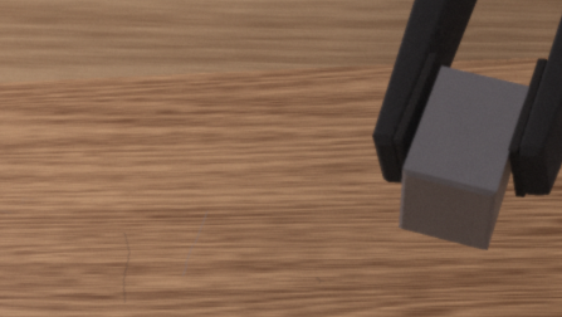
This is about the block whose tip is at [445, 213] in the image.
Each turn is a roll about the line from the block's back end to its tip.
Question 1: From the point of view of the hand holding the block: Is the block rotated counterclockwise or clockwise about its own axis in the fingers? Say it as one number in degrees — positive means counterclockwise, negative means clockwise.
13
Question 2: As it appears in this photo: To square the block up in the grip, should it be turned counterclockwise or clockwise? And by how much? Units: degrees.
13° counterclockwise
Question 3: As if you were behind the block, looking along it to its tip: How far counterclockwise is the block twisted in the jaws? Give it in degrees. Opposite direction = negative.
13
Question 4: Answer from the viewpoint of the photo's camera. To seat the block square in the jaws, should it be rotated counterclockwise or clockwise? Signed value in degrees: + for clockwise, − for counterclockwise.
-13
